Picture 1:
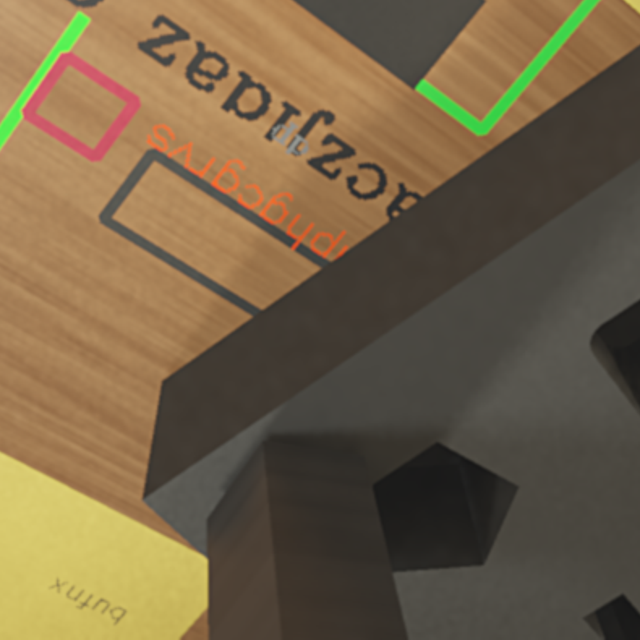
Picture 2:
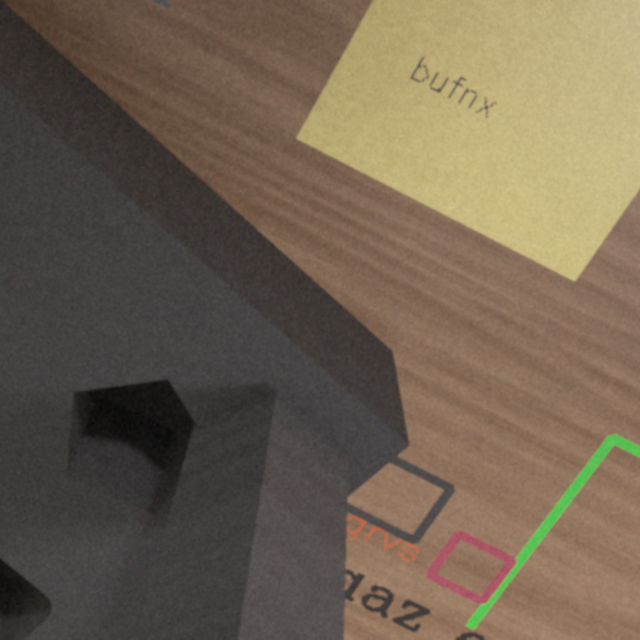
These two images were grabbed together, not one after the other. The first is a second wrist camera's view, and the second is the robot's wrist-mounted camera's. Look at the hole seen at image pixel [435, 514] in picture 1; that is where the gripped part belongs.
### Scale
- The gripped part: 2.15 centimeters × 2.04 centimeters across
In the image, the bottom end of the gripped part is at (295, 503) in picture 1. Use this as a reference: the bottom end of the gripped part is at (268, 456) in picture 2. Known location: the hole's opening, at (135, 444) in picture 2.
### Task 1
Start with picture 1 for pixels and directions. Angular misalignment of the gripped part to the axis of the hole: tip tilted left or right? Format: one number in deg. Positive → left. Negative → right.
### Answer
4
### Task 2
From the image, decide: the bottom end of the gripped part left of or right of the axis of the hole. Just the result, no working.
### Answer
Left
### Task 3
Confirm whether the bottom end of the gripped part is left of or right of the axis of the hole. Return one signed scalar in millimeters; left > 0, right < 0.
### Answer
18.0
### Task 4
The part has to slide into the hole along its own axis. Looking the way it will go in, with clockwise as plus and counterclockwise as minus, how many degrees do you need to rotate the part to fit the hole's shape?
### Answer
+19°
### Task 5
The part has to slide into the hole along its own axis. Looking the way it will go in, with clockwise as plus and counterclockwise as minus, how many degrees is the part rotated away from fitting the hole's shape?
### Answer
-19°
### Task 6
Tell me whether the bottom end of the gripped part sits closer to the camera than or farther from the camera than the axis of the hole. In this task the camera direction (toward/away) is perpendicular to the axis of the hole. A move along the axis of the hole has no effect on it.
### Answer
Closer
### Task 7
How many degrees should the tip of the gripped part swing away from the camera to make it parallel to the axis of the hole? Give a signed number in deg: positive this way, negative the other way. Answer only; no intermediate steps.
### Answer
-1
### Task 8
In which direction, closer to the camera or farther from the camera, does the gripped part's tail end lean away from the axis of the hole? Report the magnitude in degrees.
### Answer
Closer, 1°
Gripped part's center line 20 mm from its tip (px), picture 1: (310, 615)
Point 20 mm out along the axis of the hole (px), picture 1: (459, 628)
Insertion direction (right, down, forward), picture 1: [-0.11, -0.40, 0.91]
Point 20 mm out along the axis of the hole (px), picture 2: (109, 535)
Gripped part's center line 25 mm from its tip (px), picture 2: (248, 586)
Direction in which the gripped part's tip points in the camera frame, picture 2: [0.16, -0.33, 0.93]
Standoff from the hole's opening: 0.8 mm
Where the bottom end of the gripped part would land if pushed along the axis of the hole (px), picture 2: (268, 453)
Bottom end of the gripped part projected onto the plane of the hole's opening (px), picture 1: (295, 499)
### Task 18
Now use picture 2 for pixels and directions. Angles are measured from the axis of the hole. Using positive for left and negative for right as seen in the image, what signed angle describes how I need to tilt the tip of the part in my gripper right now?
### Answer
3°
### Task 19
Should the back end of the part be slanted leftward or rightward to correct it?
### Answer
It should be slanted rightward.
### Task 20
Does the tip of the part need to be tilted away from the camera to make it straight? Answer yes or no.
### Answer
yes
